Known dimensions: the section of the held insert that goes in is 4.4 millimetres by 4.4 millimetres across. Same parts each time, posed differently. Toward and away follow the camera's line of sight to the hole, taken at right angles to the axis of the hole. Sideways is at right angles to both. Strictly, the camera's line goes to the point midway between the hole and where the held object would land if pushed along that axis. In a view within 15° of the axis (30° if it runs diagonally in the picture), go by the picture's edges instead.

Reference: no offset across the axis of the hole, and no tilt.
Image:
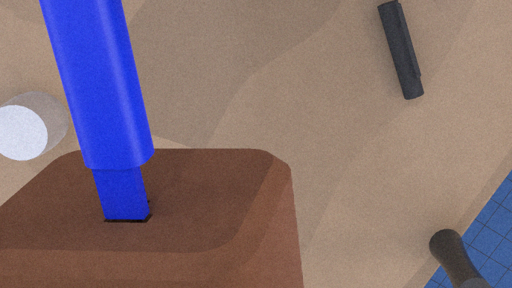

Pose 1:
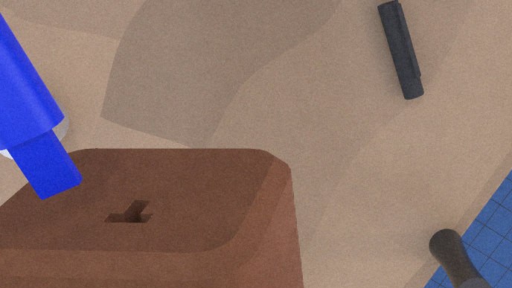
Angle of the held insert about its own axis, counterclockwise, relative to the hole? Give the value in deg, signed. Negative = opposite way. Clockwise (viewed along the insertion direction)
+16
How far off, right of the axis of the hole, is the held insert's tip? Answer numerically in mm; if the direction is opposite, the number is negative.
-5.8
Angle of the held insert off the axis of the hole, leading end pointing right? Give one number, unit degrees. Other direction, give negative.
+15
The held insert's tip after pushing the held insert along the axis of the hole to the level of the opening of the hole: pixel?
[75, 214]

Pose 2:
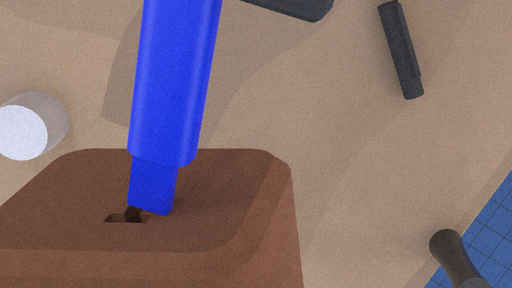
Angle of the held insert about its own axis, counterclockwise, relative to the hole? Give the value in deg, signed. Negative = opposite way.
-2
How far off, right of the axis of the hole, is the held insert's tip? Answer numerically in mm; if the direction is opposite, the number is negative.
+2.3
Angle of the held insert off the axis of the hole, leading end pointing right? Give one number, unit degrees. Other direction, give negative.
-17
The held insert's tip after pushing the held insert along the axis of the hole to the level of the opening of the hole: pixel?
[156, 207]

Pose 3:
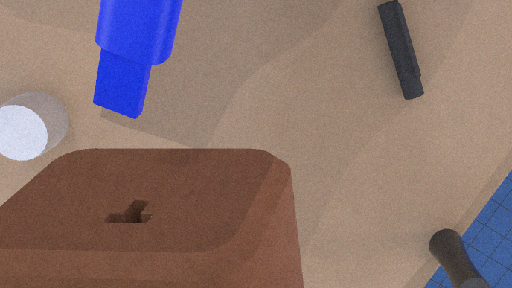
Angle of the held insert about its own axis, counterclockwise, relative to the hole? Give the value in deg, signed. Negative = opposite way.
0
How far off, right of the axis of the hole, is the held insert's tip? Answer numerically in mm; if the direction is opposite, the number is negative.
+1.5
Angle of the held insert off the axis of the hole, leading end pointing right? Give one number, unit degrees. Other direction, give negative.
-20
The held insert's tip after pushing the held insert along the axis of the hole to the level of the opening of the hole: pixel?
[148, 207]

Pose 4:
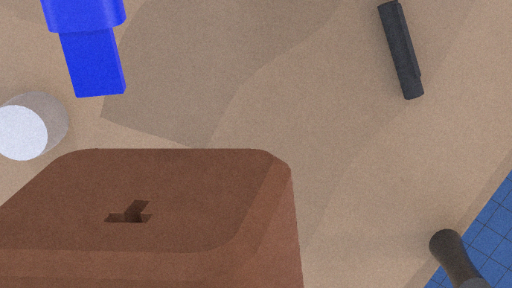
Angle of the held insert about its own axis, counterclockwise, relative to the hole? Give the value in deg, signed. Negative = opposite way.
+15
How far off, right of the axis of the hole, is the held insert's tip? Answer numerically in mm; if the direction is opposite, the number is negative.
+0.1
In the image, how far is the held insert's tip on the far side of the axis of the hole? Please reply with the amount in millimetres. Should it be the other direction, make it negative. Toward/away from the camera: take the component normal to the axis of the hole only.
-1.3
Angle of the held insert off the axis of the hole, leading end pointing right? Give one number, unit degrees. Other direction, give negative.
0
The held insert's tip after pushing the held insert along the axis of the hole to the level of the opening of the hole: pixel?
[136, 215]

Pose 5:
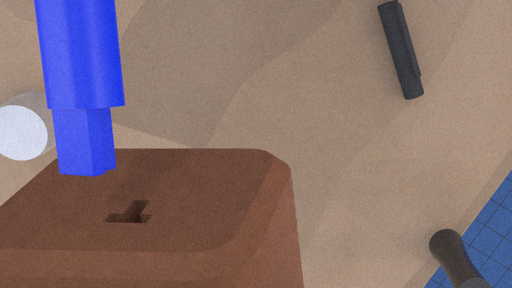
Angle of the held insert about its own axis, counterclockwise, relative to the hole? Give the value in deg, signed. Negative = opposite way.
-18
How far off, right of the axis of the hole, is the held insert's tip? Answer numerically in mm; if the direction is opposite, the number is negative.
-2.7
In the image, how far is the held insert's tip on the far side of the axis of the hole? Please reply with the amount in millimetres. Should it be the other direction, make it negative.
-3.9
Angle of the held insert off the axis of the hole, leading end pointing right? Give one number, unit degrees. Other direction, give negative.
-8
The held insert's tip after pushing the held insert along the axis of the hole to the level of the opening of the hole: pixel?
[111, 234]

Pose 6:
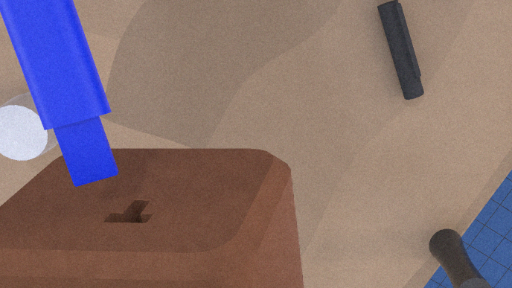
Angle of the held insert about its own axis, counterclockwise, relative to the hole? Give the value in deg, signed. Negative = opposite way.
+22
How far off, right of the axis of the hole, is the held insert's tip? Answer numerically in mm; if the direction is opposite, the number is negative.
-2.5
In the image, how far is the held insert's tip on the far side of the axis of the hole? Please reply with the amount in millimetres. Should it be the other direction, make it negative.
+1.4
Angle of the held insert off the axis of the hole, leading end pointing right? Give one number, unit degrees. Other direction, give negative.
+5
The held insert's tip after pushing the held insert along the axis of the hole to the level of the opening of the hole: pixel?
[108, 210]

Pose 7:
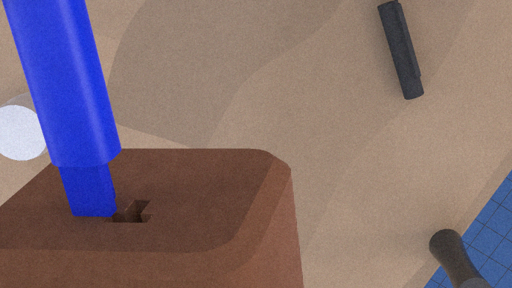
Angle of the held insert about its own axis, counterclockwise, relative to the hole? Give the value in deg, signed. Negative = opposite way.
-1
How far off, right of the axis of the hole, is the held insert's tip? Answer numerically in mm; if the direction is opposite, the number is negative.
-3.1
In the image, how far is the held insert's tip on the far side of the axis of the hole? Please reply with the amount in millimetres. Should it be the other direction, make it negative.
+2.4
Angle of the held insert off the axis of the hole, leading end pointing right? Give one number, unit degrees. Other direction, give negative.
0
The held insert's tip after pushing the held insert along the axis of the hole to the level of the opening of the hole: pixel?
[101, 207]
